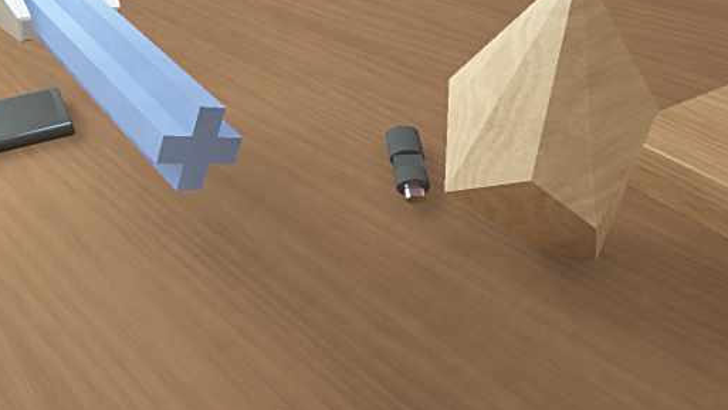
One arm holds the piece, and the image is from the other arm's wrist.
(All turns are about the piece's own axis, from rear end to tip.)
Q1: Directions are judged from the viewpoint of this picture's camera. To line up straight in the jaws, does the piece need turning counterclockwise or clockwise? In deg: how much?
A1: counterclockwise, 16 degrees
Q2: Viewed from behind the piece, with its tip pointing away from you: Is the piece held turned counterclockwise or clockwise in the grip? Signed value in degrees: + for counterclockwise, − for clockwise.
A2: +16
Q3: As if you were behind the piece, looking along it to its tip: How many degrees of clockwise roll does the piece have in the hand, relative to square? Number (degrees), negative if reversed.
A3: -16
